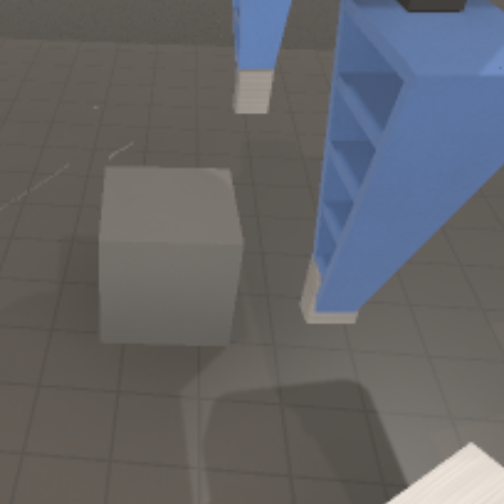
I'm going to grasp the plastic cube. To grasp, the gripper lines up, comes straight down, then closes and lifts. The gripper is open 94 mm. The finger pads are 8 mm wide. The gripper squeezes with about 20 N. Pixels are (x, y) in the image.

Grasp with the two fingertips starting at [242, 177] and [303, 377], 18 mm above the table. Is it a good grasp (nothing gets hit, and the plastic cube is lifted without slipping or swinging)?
No.
